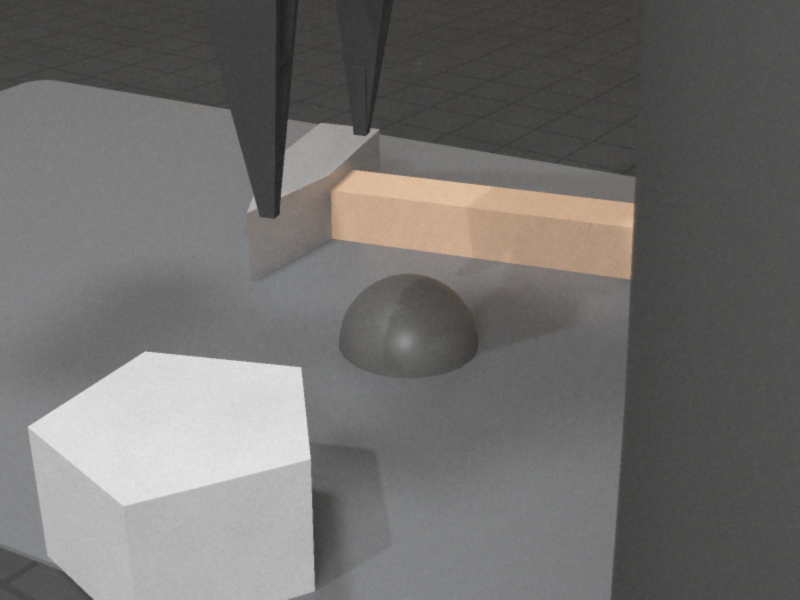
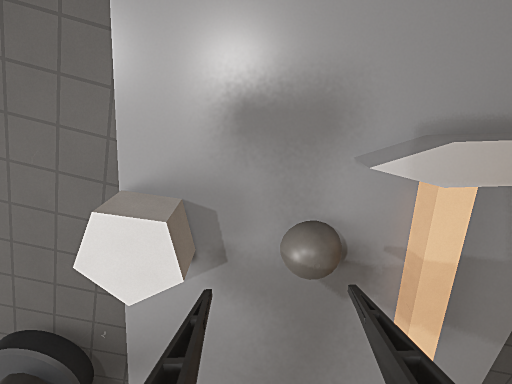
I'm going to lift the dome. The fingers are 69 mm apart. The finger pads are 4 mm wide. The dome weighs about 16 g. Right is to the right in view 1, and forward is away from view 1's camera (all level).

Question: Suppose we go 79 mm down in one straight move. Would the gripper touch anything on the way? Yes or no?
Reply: Yes
